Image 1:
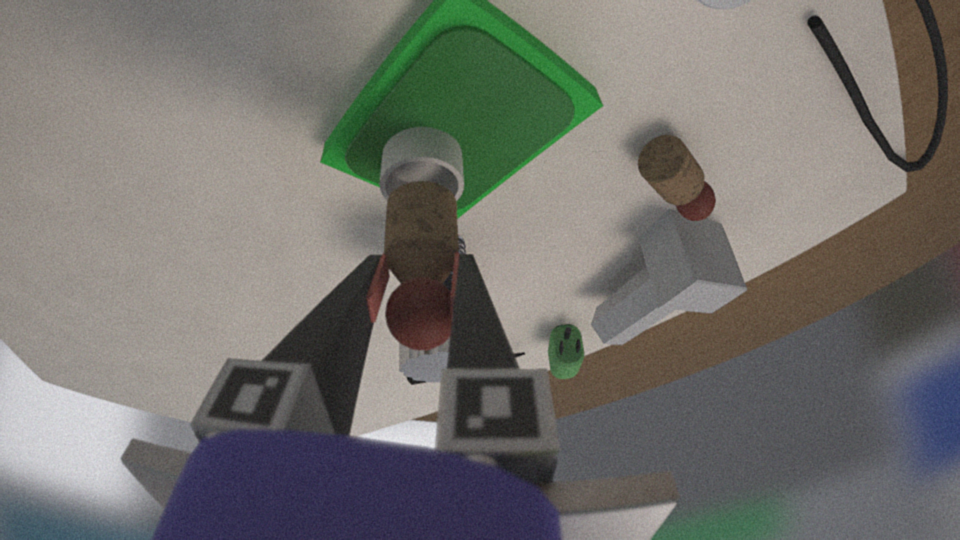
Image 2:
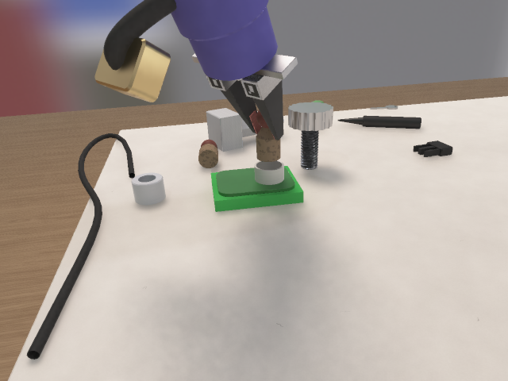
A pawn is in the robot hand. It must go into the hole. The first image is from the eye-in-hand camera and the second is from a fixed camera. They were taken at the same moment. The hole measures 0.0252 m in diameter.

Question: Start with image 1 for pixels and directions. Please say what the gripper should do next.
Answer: It's lined up and straight, so slide it straight in.
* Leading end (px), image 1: (421, 203)
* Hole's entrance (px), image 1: (421, 187)
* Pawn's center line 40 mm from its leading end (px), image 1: (421, 314)
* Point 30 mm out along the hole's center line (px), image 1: (420, 262)
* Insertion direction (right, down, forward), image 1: [-0.07, -0.86, 0.50]
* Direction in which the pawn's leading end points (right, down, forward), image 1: [-0.07, -0.86, 0.50]
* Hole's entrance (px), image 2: (269, 164)
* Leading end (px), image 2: (268, 157)
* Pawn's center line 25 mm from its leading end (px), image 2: (268, 132)
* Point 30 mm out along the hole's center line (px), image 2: (268, 135)
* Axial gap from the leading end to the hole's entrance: 0.007 m
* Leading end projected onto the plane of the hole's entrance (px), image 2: (268, 164)
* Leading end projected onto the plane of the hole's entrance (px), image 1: (422, 186)
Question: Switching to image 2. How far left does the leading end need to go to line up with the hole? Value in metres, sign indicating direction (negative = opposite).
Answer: 0.000
